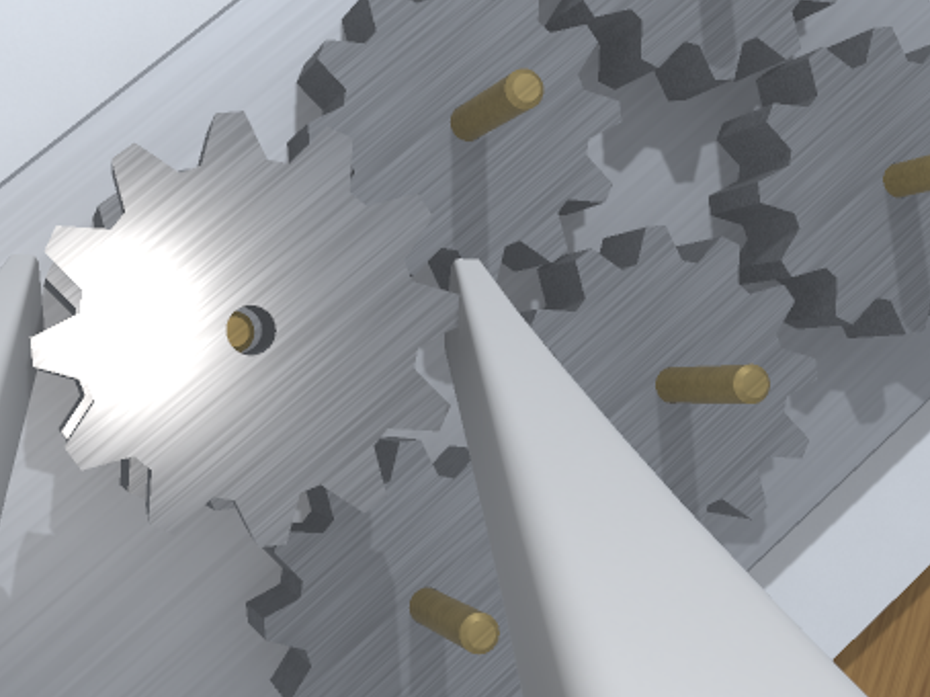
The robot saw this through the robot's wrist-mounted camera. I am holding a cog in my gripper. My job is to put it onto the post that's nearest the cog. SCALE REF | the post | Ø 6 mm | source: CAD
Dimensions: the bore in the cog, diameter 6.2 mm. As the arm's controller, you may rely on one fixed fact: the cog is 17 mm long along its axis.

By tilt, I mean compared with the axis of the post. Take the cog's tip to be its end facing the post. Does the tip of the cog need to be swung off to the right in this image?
No.
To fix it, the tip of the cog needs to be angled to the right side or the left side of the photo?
It needs to be angled to the left side.
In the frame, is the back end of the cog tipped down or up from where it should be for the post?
down
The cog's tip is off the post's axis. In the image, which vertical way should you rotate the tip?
Down
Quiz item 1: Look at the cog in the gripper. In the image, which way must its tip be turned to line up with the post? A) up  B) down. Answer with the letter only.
B
